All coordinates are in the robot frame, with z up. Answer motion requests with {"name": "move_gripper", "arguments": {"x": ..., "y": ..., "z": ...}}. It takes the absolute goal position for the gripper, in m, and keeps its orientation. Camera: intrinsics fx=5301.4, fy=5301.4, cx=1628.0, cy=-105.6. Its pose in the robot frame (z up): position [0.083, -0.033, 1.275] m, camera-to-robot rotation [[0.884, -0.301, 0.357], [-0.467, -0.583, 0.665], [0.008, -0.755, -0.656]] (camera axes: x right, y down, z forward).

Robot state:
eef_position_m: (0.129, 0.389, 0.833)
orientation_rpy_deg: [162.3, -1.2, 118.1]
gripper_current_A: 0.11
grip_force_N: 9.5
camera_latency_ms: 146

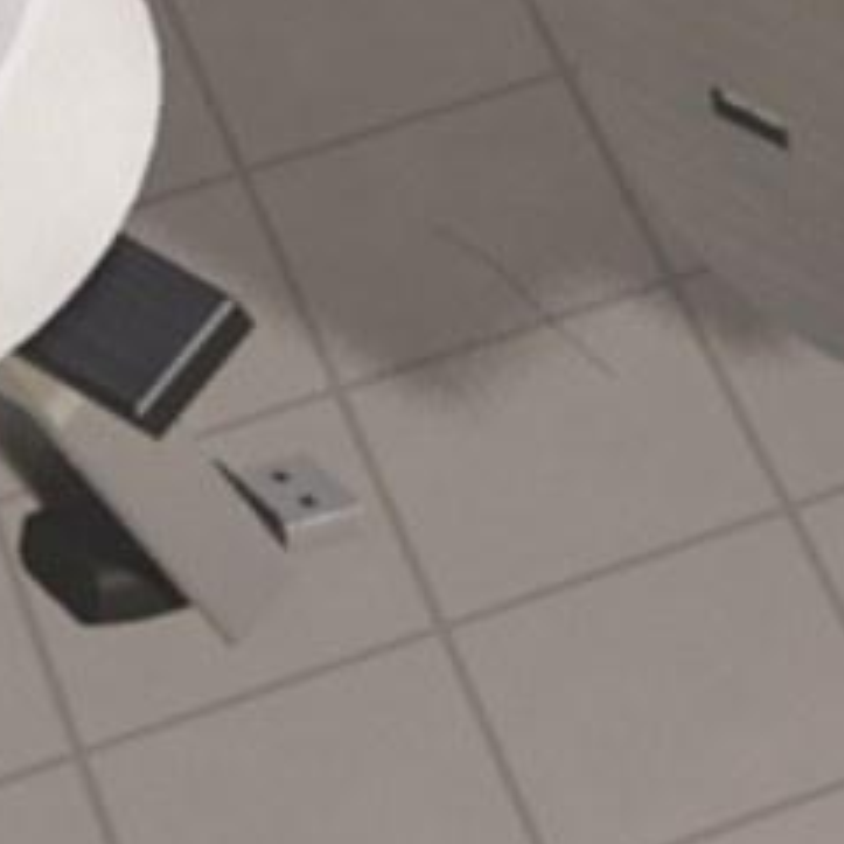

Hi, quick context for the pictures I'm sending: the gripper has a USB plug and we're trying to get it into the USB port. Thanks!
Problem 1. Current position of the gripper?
(0.129, 0.389, 0.833)

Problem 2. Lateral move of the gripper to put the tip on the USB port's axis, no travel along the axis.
{"name": "move_gripper", "arguments": {"x": 0.129, "y": 0.389, "z": 0.836}}

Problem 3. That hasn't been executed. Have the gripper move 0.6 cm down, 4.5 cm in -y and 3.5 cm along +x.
{"name": "move_gripper", "arguments": {"x": 0.164, "y": 0.344, "z": 0.827}}
